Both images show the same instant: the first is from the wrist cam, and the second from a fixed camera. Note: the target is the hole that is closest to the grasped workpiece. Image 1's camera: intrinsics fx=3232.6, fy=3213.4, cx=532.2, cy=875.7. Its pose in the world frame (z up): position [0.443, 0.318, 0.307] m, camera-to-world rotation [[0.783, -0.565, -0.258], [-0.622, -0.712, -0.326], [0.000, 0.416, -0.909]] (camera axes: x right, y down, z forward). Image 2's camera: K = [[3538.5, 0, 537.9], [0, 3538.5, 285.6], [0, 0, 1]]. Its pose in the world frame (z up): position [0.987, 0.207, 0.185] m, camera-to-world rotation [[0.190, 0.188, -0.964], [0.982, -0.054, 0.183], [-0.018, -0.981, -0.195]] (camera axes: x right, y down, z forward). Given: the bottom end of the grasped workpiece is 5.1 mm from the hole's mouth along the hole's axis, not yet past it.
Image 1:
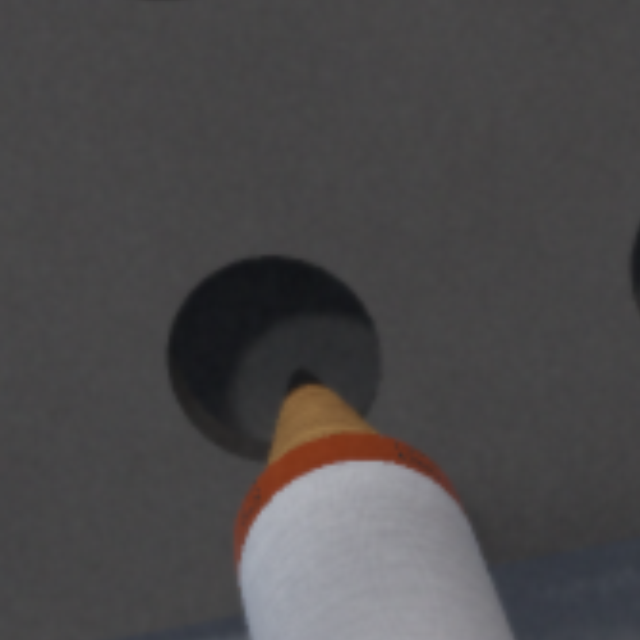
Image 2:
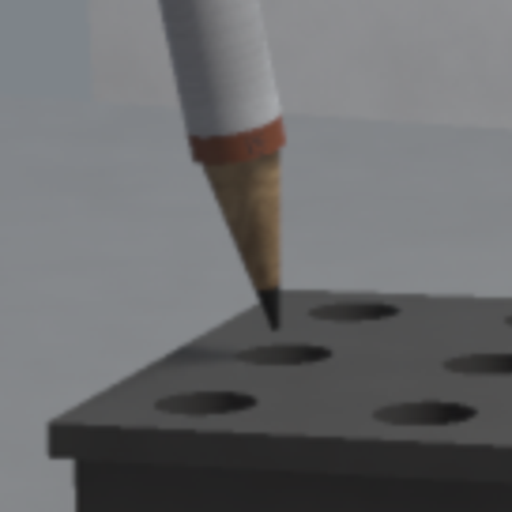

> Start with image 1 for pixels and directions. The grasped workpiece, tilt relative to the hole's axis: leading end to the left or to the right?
left
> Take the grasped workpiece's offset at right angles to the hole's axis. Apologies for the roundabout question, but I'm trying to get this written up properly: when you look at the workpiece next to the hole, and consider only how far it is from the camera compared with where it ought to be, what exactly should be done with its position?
Move it farther from the camera
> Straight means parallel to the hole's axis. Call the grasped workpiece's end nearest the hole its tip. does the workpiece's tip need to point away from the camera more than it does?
yes
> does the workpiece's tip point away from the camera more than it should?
no
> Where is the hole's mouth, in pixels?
[274, 361]
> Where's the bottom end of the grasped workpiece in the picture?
[301, 377]
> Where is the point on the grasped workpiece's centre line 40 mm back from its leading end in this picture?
[363, 583]
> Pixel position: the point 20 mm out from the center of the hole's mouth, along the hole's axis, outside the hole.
[255, 432]
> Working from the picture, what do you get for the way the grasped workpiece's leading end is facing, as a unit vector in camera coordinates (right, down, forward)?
[-0.17, -0.49, 0.86]
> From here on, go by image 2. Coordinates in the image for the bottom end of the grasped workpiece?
[276, 329]
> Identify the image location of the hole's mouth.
[284, 354]
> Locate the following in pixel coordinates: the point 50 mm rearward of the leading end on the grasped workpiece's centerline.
[219, 54]
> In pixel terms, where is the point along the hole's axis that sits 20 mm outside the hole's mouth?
[280, 242]
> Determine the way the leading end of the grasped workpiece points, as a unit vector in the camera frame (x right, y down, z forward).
[0.17, 0.94, 0.30]
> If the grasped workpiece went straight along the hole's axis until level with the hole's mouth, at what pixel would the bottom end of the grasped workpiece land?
[277, 357]
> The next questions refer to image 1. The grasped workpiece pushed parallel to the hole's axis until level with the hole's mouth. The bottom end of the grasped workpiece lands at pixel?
[305, 360]
